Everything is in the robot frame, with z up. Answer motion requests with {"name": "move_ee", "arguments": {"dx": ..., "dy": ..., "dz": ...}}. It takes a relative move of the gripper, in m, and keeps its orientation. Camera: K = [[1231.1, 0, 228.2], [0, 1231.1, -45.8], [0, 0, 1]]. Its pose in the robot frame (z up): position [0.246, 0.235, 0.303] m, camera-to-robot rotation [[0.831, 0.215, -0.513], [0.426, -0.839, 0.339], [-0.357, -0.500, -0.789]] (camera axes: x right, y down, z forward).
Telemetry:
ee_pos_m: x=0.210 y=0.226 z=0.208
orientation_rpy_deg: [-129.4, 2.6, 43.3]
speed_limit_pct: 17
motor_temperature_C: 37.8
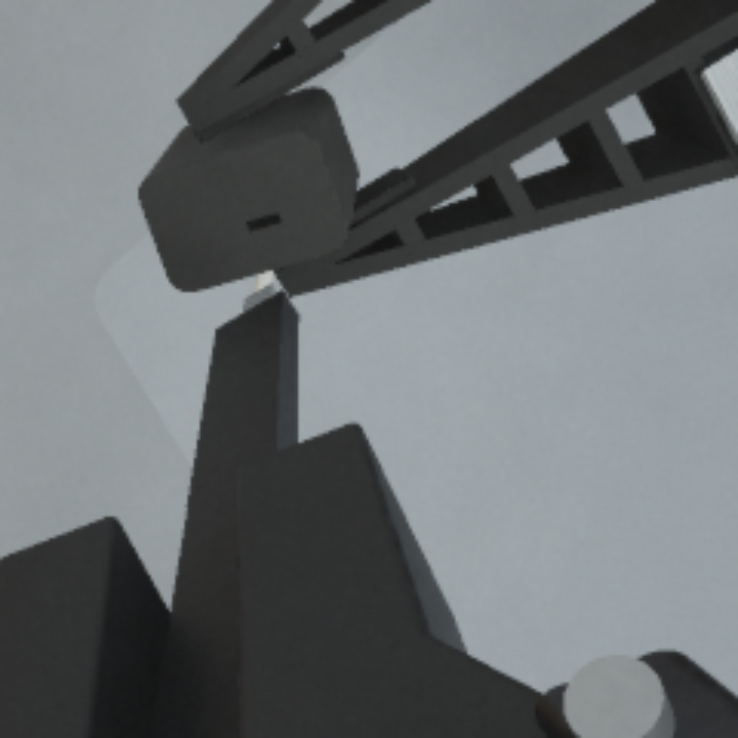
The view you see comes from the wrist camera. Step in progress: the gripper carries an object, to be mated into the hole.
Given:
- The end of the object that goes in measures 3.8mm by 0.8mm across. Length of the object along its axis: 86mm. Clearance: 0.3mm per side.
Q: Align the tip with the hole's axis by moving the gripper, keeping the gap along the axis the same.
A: {"name": "move_ee", "arguments": {"dx": -0.002, "dy": 0.004, "dz": 0.003}}
